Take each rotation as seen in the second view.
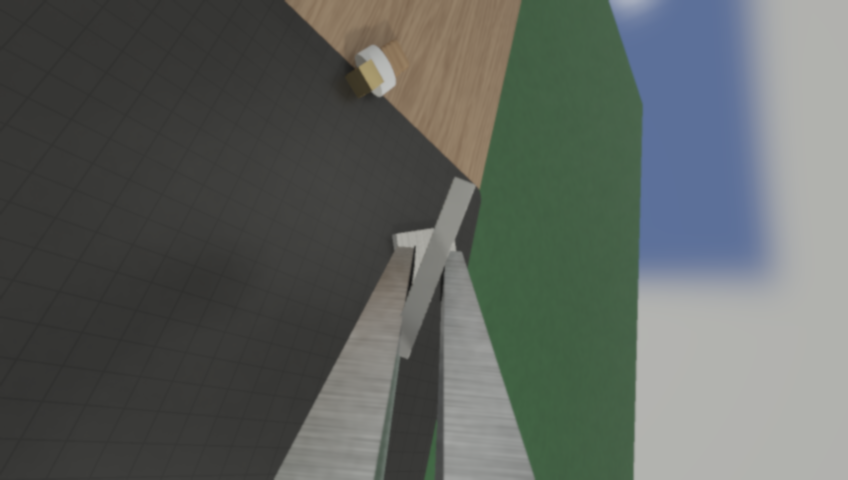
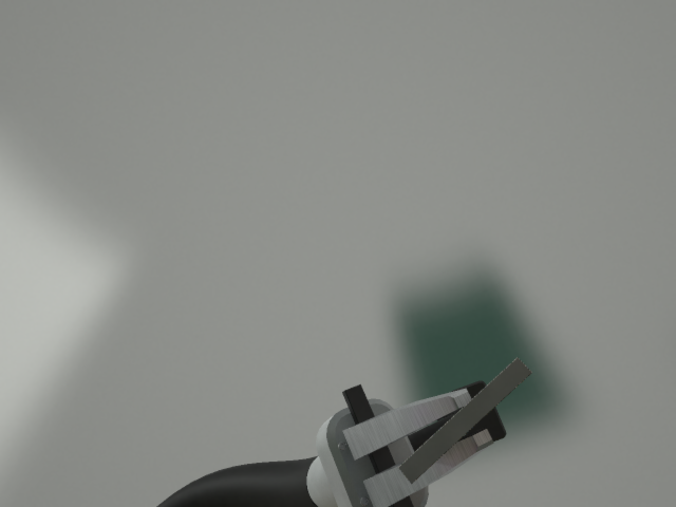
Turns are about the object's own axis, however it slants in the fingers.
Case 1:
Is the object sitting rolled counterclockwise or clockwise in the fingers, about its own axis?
counterclockwise
